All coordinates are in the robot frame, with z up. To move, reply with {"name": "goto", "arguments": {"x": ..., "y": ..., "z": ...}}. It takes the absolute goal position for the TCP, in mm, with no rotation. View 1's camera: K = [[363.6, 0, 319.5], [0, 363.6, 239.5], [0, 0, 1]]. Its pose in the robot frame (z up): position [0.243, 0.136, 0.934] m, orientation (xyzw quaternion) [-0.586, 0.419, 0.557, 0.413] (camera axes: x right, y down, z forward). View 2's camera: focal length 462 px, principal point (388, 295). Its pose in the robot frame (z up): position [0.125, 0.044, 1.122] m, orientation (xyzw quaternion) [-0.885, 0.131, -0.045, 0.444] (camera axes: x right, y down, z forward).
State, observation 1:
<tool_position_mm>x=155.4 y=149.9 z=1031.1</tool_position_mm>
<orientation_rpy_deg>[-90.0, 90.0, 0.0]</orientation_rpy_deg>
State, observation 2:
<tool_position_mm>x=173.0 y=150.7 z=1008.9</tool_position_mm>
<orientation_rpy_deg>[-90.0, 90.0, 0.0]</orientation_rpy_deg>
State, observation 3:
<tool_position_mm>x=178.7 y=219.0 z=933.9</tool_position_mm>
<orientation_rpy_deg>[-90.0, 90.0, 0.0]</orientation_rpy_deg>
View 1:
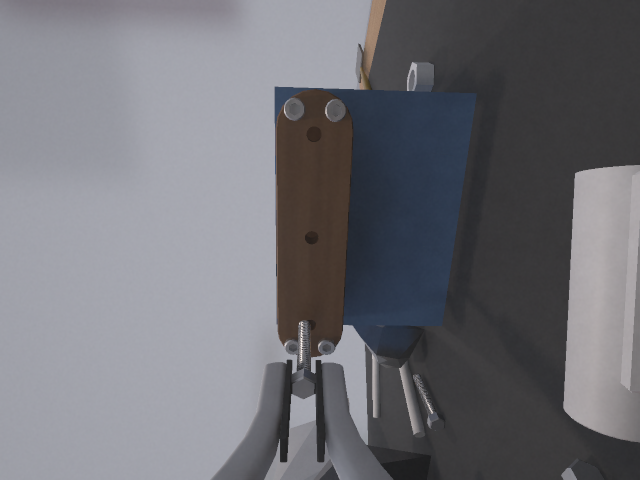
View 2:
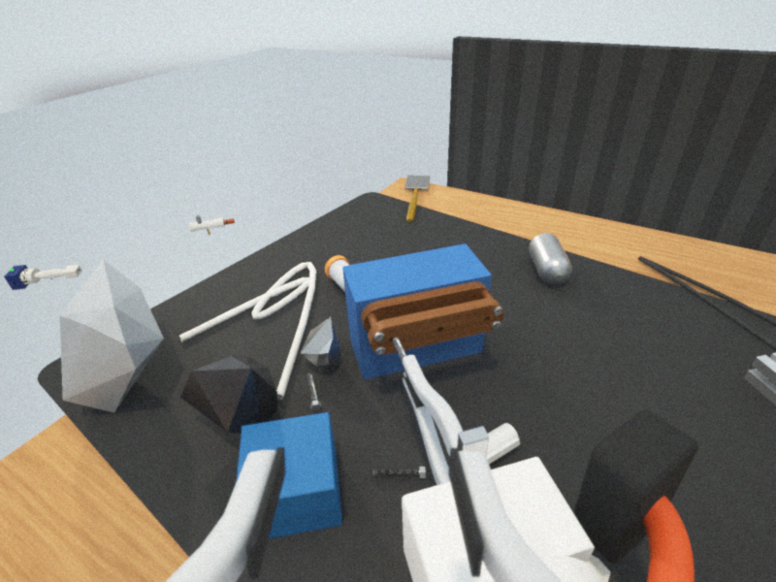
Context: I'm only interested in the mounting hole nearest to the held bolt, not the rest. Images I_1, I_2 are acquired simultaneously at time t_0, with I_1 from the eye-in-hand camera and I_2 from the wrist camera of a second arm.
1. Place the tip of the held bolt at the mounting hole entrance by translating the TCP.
{"name": "goto", "arguments": {"x": 177.0, "y": 221.6, "z": 932.1}}
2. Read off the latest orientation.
[-90.0, 90.0, 0.0]
